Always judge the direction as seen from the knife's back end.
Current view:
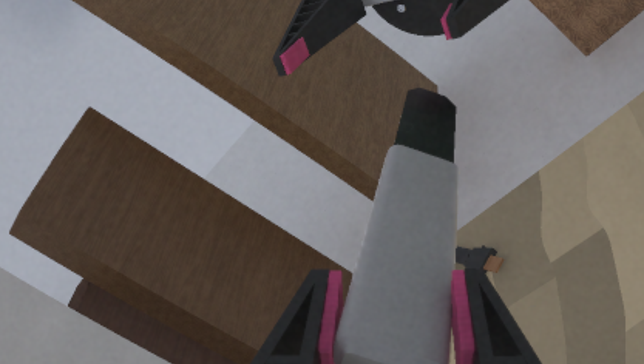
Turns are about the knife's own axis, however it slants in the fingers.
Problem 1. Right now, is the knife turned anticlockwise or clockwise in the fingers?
clockwise

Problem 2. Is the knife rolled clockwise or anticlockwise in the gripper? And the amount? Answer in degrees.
18 degrees clockwise
